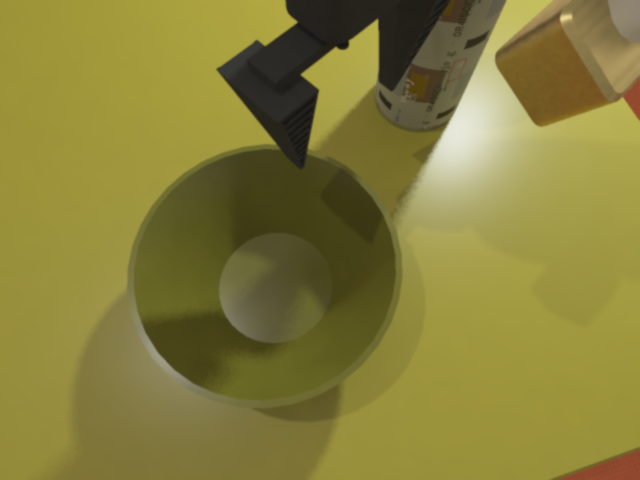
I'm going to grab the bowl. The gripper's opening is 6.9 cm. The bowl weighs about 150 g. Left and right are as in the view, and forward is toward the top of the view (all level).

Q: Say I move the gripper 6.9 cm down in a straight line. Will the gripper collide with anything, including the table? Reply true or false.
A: true
